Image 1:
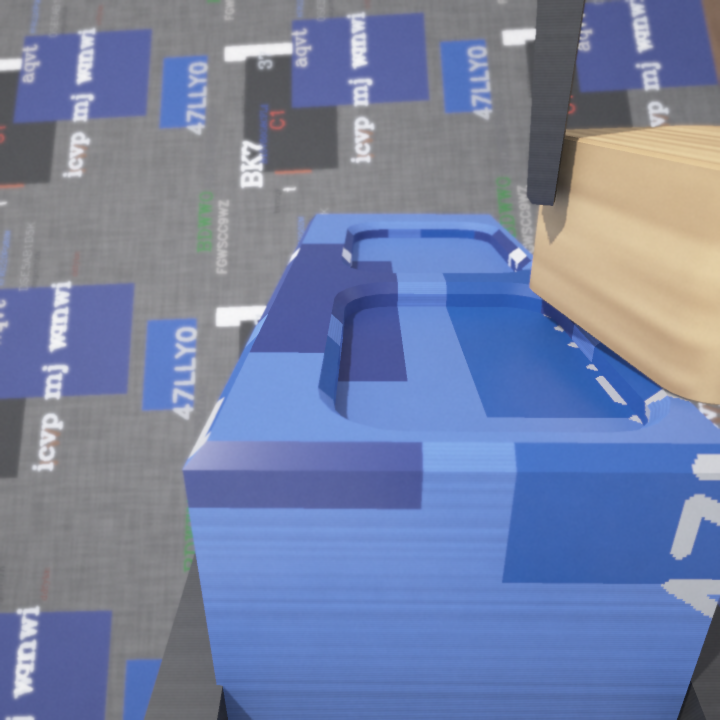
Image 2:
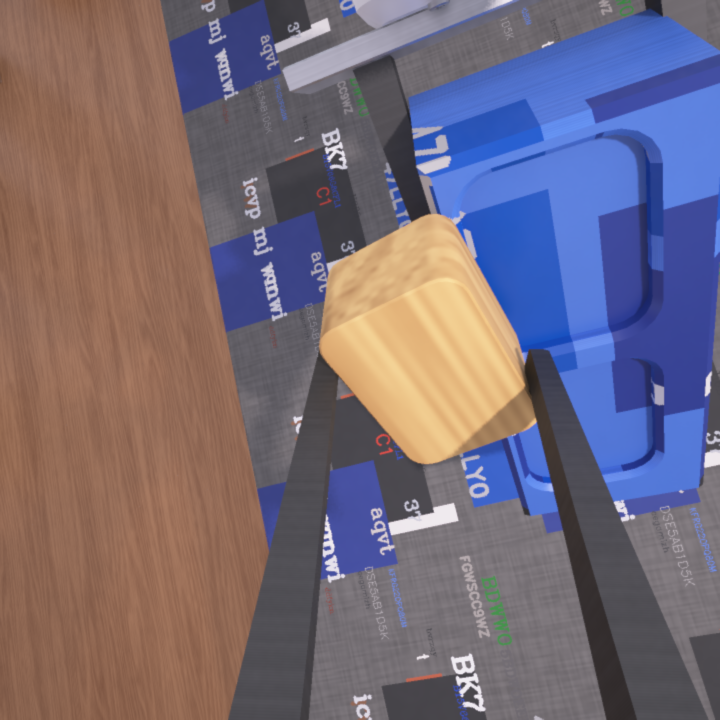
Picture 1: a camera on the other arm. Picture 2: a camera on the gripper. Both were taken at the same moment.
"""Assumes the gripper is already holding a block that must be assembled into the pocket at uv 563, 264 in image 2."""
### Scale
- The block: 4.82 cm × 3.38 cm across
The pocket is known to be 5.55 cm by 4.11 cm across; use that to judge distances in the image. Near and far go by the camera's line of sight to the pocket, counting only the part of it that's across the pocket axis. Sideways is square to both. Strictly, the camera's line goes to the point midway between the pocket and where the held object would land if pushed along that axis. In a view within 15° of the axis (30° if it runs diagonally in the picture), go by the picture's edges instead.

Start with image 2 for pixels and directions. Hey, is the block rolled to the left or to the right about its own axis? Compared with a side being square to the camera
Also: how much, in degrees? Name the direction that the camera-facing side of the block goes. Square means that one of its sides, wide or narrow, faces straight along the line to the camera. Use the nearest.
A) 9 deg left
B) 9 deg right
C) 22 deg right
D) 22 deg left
D
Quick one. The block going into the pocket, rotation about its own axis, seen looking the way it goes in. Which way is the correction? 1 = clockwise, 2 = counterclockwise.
1
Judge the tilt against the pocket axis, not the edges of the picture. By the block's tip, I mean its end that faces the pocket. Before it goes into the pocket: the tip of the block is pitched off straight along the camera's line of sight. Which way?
Away from the lens
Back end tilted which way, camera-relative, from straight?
Toward the camera.
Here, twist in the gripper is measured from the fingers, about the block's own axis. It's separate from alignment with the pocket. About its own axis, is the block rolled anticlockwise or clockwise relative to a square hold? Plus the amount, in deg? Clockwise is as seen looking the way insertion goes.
31 deg anticlockwise
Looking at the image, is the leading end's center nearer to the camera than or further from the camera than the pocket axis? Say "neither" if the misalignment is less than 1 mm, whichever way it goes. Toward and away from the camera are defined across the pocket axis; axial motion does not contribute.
Further
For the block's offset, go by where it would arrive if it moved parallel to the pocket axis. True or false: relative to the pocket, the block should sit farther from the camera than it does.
False
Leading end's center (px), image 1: [680, 323]
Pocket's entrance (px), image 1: [467, 334]
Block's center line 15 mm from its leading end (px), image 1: [704, 230]
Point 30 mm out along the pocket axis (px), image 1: [483, 133]
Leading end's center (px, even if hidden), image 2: [426, 311]
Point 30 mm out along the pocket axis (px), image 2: [598, 348]
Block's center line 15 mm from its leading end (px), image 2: [430, 349]
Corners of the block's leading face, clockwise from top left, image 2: [321, 271], [443, 206], [522, 348], [413, 393]
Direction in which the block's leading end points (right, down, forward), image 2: [0.02, -0.65, 0.76]
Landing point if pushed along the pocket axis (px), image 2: [426, 308]
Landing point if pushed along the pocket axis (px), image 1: [678, 331]
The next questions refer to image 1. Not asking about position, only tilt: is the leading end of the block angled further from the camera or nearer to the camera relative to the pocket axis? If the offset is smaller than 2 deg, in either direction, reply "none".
Further
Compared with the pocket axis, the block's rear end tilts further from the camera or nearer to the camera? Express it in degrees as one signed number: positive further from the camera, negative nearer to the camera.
-3
